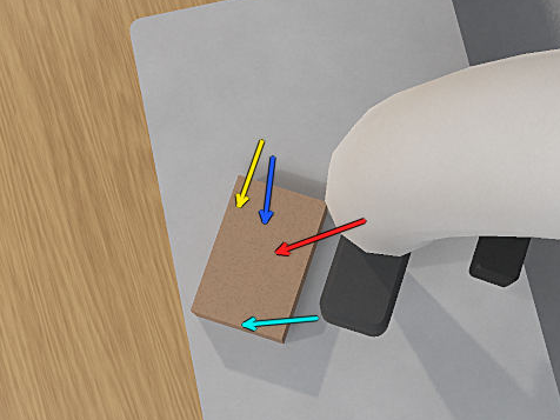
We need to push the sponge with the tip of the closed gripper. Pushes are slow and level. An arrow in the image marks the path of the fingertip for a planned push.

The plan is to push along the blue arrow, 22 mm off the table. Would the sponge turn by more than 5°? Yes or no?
No
